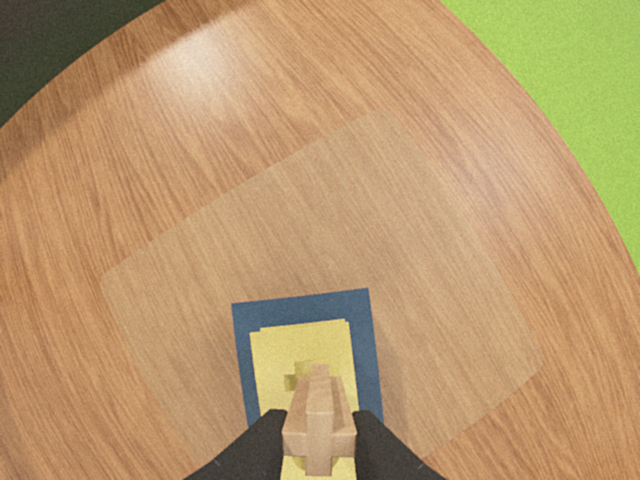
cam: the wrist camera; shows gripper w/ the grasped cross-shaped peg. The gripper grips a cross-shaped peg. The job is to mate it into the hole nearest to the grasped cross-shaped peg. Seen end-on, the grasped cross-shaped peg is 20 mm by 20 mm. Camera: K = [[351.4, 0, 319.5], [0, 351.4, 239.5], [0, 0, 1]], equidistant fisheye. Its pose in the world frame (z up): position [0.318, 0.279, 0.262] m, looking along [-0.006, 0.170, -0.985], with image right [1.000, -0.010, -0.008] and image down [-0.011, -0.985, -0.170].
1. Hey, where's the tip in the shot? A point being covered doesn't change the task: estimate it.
[320, 383]
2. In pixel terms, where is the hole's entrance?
[305, 381]
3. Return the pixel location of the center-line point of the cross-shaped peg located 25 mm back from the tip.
[319, 397]
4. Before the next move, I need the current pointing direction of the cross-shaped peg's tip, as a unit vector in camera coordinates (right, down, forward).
[0.00, 0.18, 0.98]
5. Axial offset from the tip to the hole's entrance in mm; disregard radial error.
Hard to tell from nearly end-on: probably 0 to 17 mm. A look from the side would help.
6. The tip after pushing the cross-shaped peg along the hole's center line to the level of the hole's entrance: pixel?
[320, 378]
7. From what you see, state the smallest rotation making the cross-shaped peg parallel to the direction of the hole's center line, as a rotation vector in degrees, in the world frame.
[0, 0, 0]
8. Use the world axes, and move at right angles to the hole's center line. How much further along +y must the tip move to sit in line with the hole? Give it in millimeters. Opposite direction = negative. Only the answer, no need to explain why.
-1.5
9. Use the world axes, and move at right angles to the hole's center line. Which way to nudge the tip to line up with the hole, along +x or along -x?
-x
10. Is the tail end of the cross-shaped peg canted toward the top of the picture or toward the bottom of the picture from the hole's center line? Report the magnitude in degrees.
0°
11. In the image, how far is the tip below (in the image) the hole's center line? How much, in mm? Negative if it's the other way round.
-1.5
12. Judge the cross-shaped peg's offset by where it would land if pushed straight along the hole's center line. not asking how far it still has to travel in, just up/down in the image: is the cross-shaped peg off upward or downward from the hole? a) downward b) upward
b
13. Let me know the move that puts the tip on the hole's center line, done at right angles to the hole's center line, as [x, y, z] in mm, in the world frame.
[-7.5, -1.5, 0.0]
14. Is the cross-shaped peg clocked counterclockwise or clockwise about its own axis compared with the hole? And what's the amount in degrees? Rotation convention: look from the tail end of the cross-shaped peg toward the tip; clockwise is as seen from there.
8° clockwise
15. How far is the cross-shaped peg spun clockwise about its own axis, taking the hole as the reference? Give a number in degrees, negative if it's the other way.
8
